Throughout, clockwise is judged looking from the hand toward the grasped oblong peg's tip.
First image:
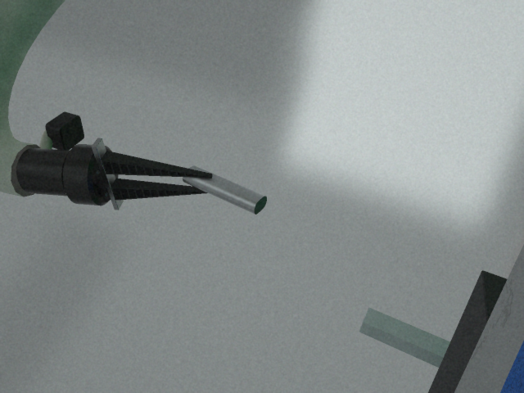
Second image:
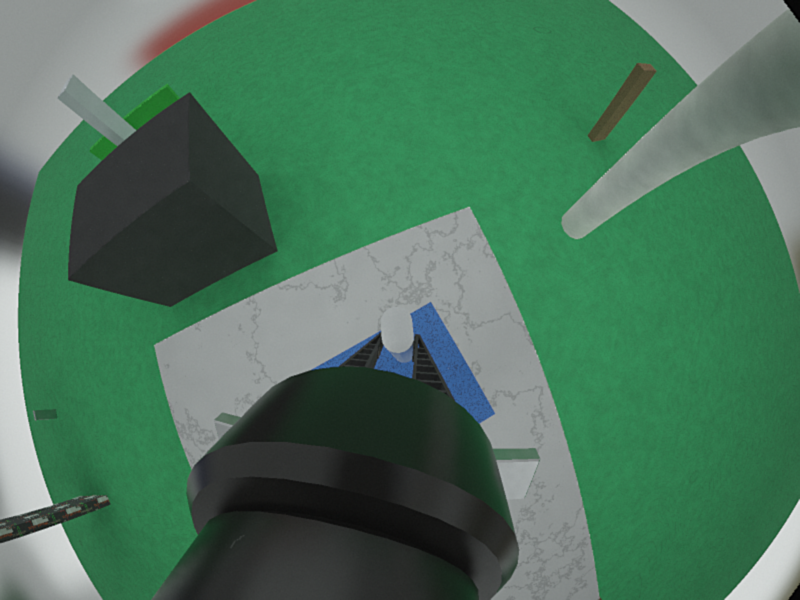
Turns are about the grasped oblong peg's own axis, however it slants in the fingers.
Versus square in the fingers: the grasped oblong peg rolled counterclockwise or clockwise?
Counterclockwise
